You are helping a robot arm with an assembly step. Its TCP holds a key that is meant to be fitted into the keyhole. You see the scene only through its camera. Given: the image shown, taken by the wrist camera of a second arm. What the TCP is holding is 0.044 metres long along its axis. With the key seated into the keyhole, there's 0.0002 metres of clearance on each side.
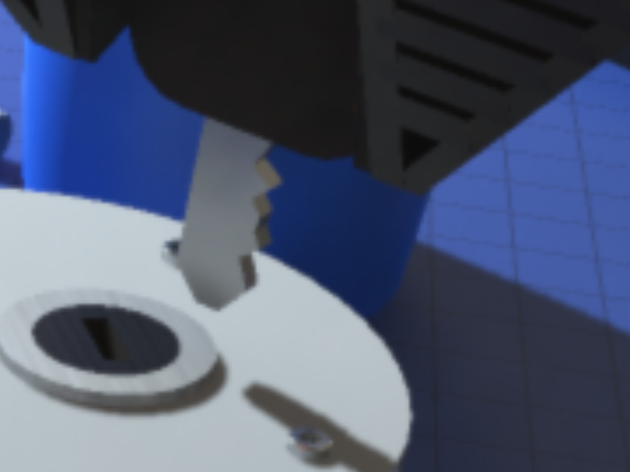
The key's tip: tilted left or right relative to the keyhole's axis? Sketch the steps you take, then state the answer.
Tip at (213, 302)
20 mm back along its center line: (255, 105)
If it were straight, that would be at (244, 102)
The difference has a component of 11.1 px right
At about 11.22 px/mm, that's 11.1 / 11.22 = 1.0 mm
Its rear end leans asin(1.0 / 20) = 3° that way, so its tip points left
Answer: left
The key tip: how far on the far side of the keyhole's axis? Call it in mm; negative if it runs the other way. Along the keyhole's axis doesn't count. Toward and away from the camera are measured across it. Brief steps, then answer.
Tip at (213, 302), keyhole at (106, 339)
Gap along the axis ≈ 4.1 mm
Pushed straight in, it lands at (207, 341)
Its miss has a component of 11.7 px away from the camera
Scale that way ≈ 4.86 px/mm
Offset = 11.7 / 4.86 = 2.4 mm
Answer: 2.4
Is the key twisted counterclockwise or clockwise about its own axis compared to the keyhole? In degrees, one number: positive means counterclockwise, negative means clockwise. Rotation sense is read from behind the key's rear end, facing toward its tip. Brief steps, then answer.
Across its tip, its midline runs from (202, 298) to (224, 307)
Matched to the keyhole, that would run from (209, 296) to (217, 309)
So it's rolled about 43° counterclockwise
Answer: 43
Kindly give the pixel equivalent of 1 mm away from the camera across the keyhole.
4.9
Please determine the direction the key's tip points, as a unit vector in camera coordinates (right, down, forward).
[-0.16, 0.81, 0.57]
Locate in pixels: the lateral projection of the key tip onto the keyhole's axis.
(111, 300)
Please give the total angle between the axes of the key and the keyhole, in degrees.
3
